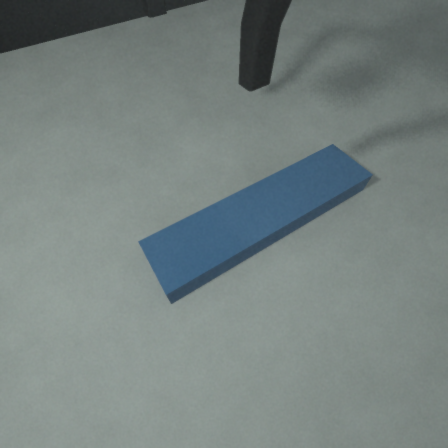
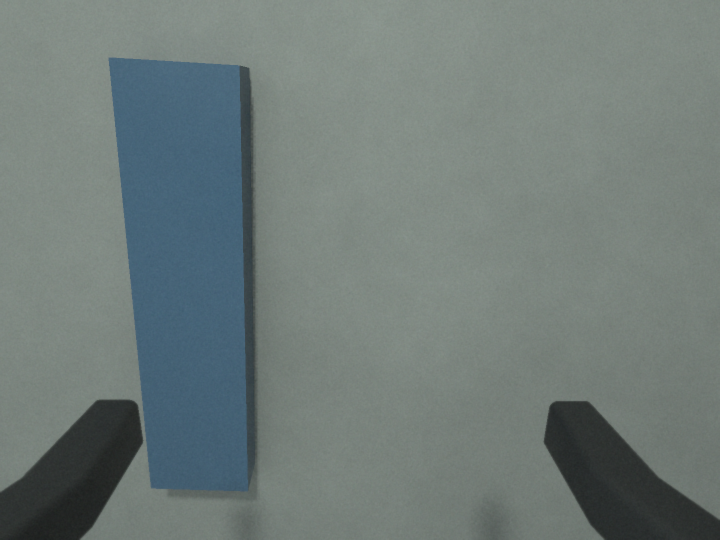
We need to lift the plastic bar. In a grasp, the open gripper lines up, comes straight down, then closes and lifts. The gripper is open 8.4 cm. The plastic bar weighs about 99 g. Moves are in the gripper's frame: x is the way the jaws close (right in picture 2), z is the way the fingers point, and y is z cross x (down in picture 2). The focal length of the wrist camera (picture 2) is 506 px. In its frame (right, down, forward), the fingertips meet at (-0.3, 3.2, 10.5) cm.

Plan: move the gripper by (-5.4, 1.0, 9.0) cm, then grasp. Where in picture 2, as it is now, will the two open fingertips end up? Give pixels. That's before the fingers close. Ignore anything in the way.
(90, 296) and (314, 298)

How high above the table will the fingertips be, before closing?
0.7 cm

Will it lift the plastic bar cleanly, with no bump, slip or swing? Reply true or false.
true
